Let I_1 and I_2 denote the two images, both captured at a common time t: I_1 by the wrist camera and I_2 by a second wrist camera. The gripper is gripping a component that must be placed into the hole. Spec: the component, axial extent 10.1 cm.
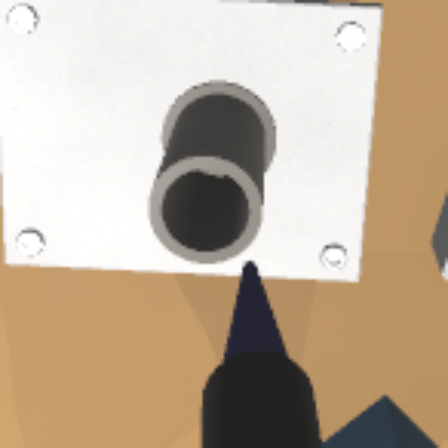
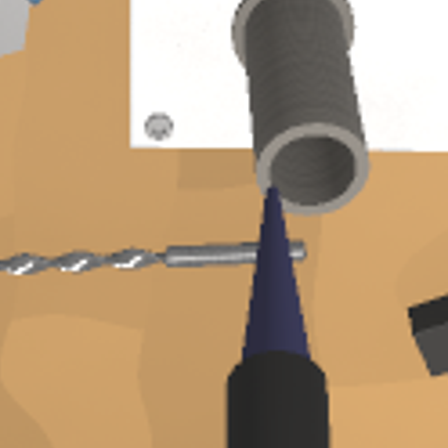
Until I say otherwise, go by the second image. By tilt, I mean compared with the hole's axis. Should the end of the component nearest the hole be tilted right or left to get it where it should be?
left
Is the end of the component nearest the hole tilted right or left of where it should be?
right
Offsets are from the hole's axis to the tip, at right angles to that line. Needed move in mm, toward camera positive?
-6 mm
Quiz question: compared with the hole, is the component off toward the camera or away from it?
Toward it
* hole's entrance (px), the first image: (205, 211)
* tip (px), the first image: (249, 266)
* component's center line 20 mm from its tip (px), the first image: (253, 326)
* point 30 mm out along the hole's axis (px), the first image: (190, 290)
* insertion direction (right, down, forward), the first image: [0.00, -0.37, 0.93]
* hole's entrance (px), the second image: (312, 171)
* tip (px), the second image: (272, 191)
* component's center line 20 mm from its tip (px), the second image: (274, 282)
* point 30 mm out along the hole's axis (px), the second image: (331, 302)
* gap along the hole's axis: 11 mm
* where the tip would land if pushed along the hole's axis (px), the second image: (267, 147)
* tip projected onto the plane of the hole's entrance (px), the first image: (251, 240)
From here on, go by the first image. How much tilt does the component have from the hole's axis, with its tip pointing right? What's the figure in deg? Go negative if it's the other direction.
-3
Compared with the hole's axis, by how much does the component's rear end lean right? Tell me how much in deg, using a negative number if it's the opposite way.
3
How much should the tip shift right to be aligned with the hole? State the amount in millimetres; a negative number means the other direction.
-8
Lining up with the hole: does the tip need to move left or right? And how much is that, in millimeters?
8 mm left
